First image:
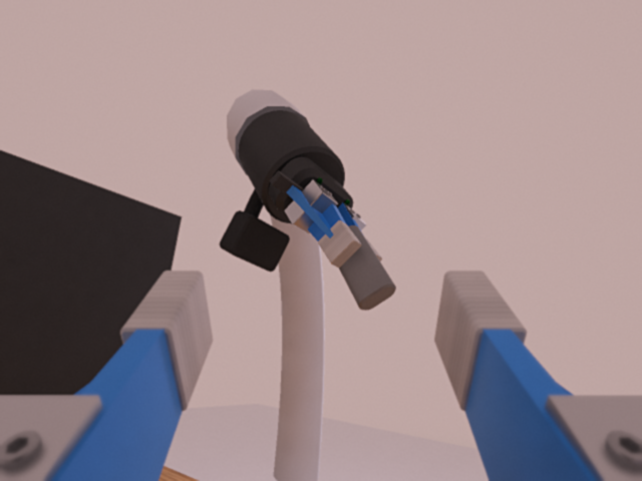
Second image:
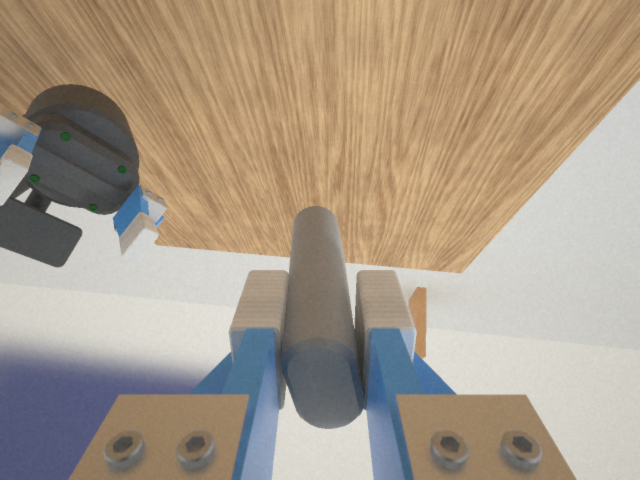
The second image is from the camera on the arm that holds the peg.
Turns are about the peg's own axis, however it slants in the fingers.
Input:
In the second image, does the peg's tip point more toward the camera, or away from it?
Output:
Away
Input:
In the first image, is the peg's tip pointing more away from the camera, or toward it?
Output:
Toward
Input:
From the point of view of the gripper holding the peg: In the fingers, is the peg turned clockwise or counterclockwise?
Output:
Counterclockwise
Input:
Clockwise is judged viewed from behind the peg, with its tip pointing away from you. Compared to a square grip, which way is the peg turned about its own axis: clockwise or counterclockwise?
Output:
Counterclockwise
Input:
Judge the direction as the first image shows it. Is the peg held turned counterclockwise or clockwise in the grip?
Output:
Clockwise
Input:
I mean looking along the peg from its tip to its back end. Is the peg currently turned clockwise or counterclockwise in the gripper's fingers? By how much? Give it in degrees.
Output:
11 degrees clockwise
